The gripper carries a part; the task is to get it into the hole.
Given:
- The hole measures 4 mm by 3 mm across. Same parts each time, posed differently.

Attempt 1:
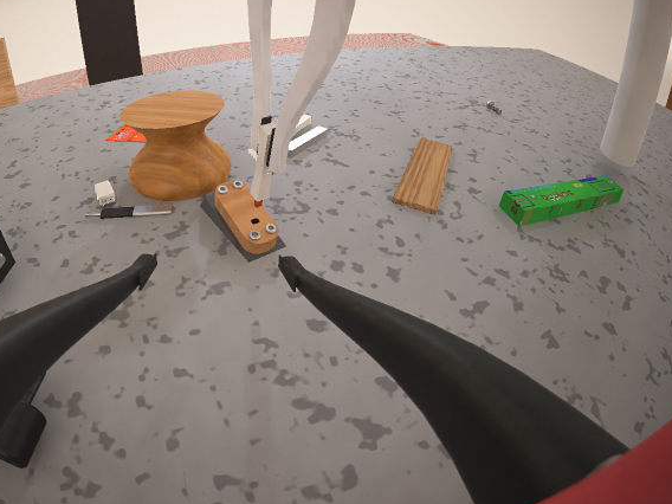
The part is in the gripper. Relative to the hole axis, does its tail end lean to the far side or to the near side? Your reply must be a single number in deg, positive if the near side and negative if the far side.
0.0
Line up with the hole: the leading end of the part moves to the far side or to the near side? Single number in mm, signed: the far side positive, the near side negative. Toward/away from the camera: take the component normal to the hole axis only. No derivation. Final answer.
0.0
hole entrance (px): (255, 221)
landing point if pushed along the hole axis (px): (255, 221)
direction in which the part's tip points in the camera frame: [-0.10, 0.68, 0.73]

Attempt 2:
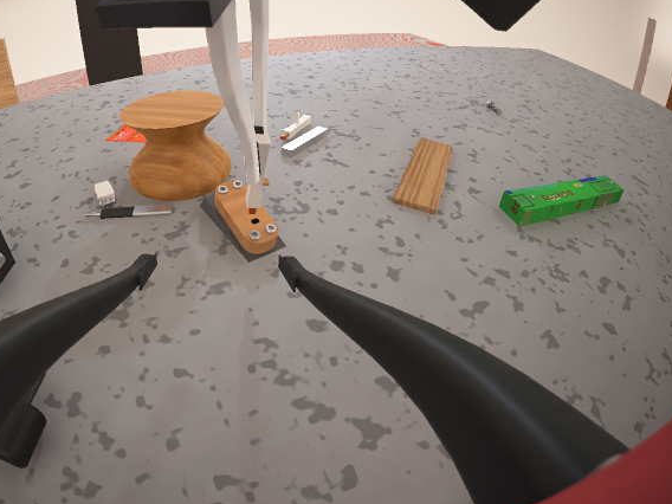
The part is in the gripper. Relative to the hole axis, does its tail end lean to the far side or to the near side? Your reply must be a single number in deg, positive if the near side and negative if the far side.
0.8
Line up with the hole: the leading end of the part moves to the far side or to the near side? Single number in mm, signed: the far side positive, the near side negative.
1.0
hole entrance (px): (255, 221)
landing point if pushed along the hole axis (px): (250, 221)
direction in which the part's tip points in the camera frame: [-0.08, 0.67, 0.74]

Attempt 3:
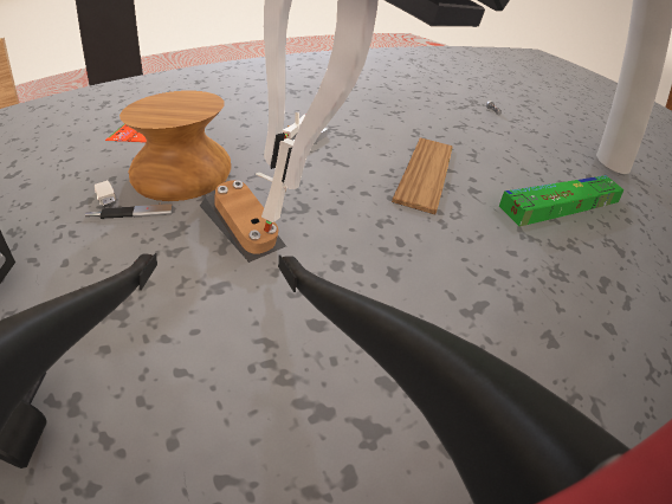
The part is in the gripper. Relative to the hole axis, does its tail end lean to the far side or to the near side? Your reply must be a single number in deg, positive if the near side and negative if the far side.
-20.3
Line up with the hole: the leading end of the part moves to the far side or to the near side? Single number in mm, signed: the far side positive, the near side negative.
6.8
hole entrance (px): (255, 221)
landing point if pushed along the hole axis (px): (266, 233)
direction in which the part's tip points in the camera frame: [-0.20, 0.87, 0.45]

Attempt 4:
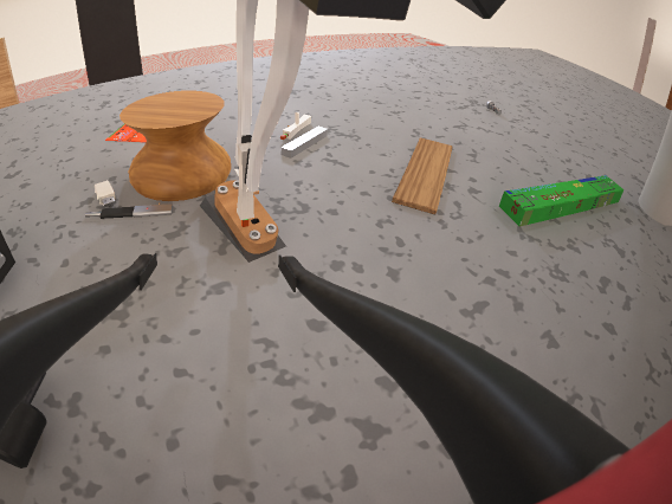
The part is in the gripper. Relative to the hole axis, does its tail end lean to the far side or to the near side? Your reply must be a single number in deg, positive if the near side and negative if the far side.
-6.2
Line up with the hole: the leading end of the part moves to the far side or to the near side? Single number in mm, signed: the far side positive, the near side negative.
4.0
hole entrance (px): (255, 221)
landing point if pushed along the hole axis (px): (244, 225)
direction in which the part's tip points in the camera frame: [-0.03, 0.76, 0.65]

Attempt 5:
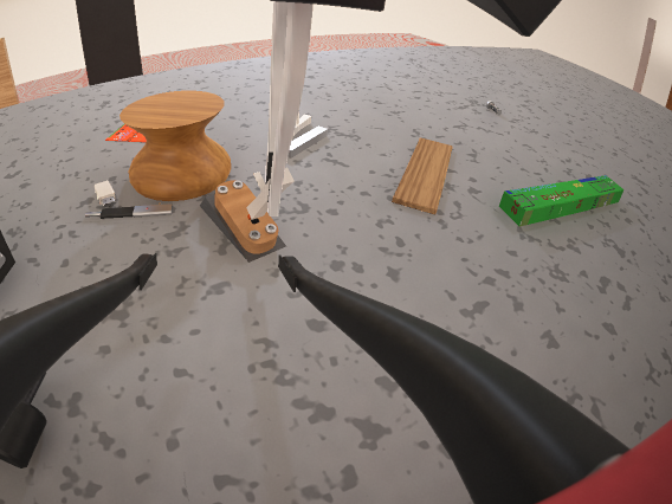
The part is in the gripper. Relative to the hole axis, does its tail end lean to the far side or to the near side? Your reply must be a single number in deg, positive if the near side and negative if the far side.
16.7
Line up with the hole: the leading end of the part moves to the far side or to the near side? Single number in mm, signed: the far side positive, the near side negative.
-1.7
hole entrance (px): (255, 221)
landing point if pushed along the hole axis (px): (250, 217)
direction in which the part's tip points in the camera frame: [-0.29, 0.39, 0.87]

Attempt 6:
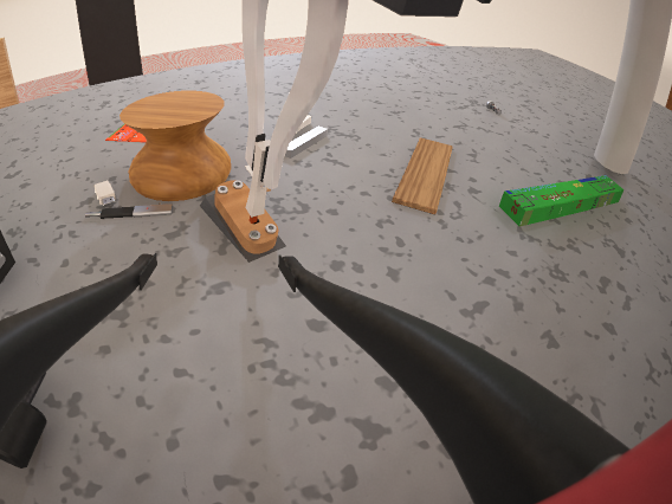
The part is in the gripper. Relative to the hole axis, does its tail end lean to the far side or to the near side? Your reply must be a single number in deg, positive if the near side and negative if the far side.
-3.6
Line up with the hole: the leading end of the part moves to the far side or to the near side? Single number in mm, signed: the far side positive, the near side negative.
2.7
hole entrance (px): (255, 221)
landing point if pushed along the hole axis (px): (252, 224)
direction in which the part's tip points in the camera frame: [-0.11, 0.72, 0.69]

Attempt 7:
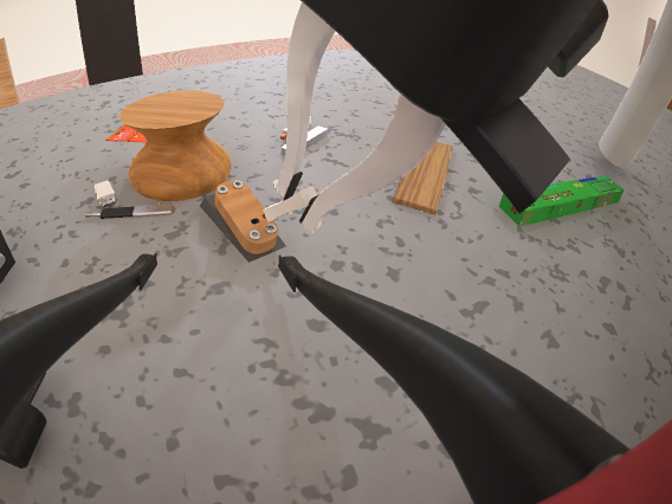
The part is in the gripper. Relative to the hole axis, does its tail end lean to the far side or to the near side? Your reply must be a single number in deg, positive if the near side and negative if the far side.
27.1
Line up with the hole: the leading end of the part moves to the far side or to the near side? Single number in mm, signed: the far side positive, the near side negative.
-2.1
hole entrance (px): (255, 221)
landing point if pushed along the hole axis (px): (264, 219)
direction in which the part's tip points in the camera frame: [-0.35, 0.20, 0.92]
